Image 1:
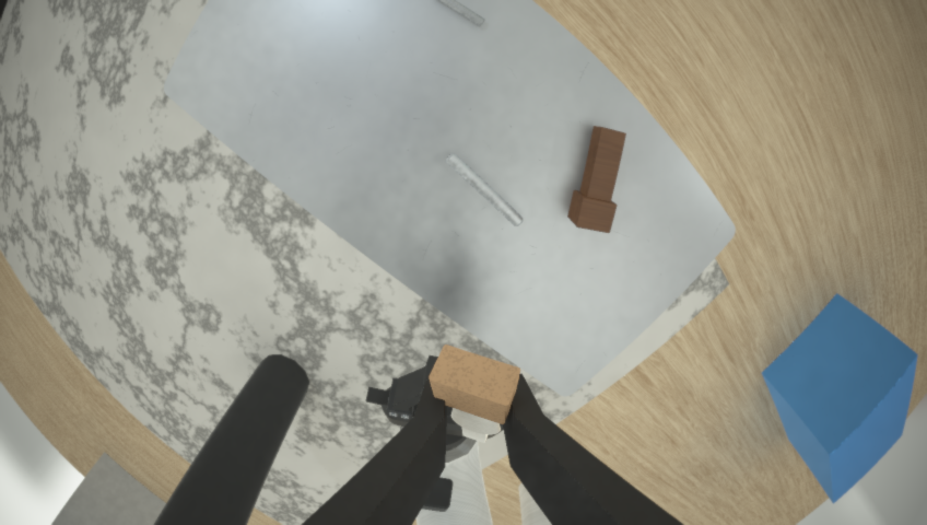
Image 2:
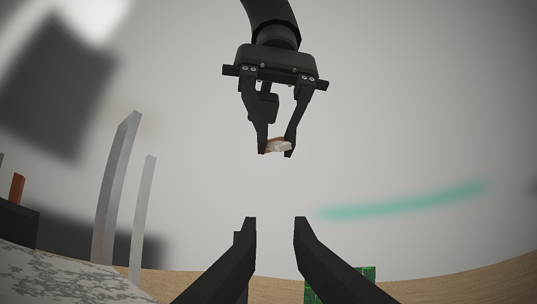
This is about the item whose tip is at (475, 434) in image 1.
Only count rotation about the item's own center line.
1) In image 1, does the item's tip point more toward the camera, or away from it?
away

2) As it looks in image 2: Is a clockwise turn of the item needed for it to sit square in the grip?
yes

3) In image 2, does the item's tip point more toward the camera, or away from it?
toward
